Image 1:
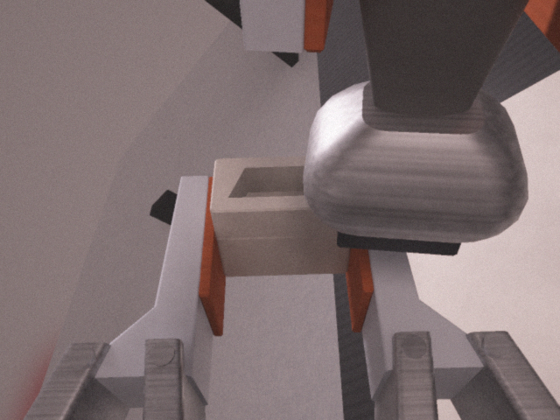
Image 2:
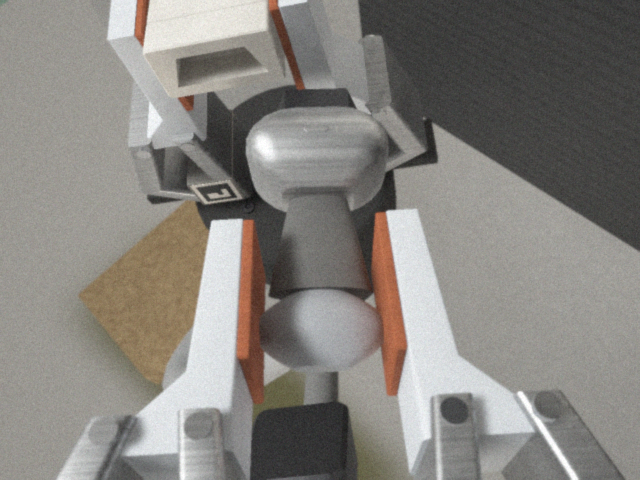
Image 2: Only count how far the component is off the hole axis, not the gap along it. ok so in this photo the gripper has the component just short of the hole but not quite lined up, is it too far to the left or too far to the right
too far to the right

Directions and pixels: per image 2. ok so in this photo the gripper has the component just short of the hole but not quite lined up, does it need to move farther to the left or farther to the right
farther to the left

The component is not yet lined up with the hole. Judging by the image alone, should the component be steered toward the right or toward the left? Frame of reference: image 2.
Toward the left

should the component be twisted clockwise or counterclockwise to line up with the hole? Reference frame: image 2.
counterclockwise

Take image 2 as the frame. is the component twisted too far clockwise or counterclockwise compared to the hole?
clockwise

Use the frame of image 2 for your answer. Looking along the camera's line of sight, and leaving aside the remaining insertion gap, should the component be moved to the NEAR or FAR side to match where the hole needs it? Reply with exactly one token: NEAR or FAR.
NEAR

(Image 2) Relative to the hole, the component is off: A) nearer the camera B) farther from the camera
B

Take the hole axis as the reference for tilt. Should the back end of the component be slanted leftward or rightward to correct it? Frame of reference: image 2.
It should be slanted rightward.

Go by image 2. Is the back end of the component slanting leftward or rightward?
It slants leftward.
